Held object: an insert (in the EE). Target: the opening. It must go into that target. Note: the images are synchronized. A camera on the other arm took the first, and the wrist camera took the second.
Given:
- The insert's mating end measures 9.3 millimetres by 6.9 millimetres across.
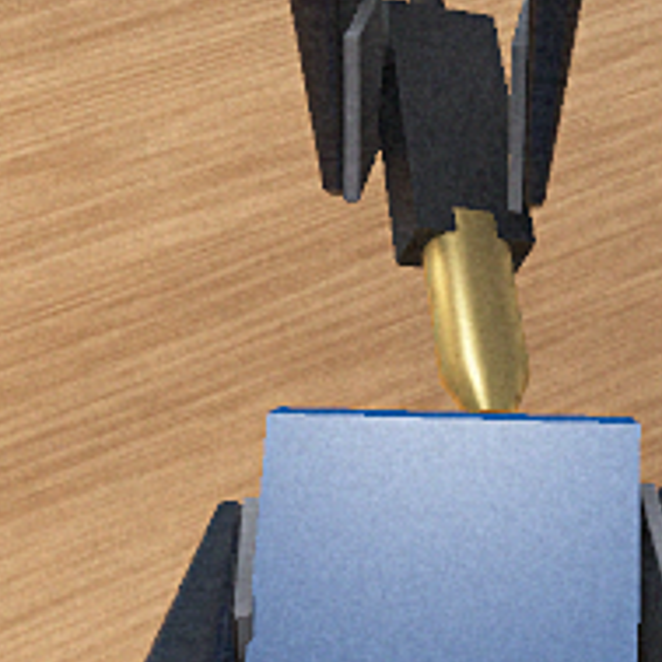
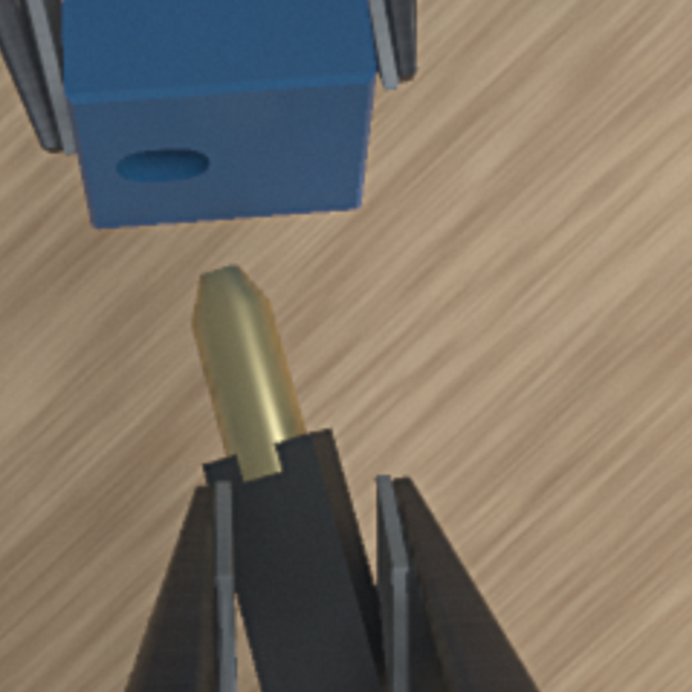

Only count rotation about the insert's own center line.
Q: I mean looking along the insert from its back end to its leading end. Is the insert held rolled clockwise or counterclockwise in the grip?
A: Counterclockwise
